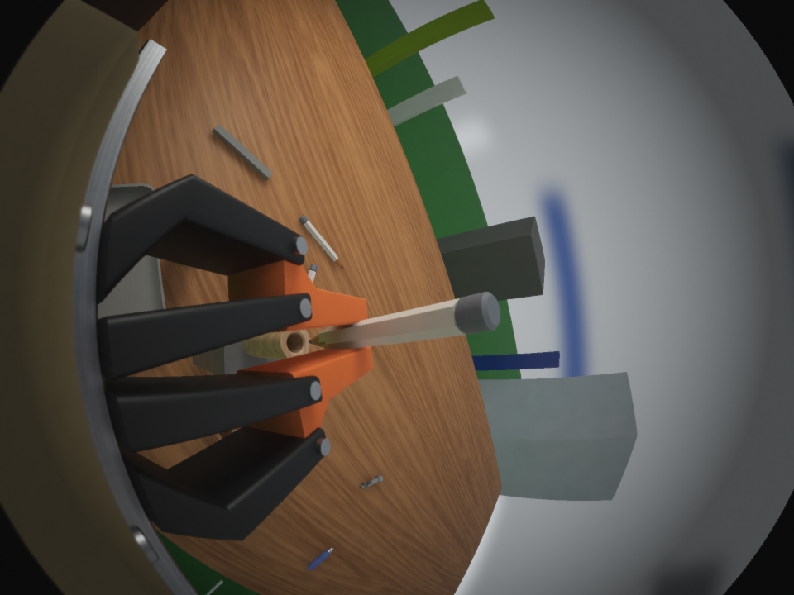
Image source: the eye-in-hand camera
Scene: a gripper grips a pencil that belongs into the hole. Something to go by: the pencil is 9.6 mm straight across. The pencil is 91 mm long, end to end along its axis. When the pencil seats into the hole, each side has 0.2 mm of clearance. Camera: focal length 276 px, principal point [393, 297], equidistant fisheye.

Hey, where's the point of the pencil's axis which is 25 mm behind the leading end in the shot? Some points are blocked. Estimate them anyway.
[338, 337]
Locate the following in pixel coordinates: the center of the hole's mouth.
[296, 343]
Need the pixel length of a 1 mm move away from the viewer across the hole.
1.7
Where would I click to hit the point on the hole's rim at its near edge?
[287, 343]
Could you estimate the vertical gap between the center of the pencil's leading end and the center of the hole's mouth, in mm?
10.2 mm
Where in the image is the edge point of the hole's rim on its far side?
[304, 343]
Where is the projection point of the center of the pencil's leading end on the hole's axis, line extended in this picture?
[307, 343]
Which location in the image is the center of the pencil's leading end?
[309, 341]
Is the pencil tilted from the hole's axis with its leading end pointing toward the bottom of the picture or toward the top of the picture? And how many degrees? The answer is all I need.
Down, 4°
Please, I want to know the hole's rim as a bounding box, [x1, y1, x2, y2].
[287, 333, 304, 353]
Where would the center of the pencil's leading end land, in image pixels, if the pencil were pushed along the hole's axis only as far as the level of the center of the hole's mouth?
[297, 341]
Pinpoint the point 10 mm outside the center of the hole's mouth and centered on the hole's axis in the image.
[307, 343]
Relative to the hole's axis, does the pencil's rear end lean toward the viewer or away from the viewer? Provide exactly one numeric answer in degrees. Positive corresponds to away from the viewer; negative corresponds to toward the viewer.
-8
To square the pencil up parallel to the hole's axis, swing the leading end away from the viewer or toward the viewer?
Toward
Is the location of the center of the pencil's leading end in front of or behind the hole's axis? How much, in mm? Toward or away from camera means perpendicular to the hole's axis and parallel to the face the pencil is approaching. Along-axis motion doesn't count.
Behind, 0.9 mm
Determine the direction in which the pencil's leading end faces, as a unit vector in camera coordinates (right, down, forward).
[-0.71, 0.20, 0.68]
